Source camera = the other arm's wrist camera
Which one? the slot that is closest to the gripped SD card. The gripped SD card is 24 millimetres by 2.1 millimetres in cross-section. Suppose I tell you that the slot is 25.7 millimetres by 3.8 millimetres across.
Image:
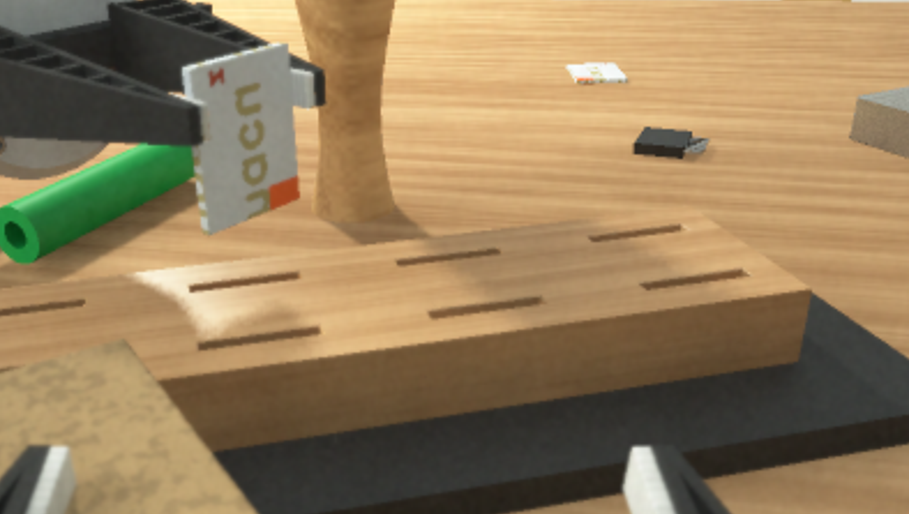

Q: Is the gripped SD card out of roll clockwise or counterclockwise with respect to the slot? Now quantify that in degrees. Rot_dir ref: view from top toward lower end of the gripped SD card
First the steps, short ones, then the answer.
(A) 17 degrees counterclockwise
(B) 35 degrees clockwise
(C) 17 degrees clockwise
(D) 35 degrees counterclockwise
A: Across its lower end, its midline runs from (205, 235) to (296, 198)
Matched to the slot, that would run from (192, 223) to (312, 208)
So it's rolled about 35° counterclockwise
=> D
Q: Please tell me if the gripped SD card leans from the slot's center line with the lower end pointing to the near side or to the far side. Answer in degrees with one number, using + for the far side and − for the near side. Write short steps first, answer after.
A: If it were straight, the gripped SD card would be seen about 68° from end-on
It's seen about 68° from end-on
Its top leans 68 - 68 = 0°
=> 0
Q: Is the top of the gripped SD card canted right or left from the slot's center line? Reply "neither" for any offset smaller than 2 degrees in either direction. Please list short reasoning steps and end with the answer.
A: Lower end at (252, 215)
30 mm back along its center line: (238, 65)
If it were straight, that would be at (239, 65)
The difference has a component of 1.6 px left
At about 5.43 px/mm, that's 1.6 / 5.43 = 0.3 mm
Its top leans asin(0.3 / 30) = 1° that way, so its lower end points right
=> neither
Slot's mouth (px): (260, 337)
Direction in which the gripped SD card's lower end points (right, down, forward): [0.05, 0.90, 0.44]
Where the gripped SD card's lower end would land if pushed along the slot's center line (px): (263, 331)
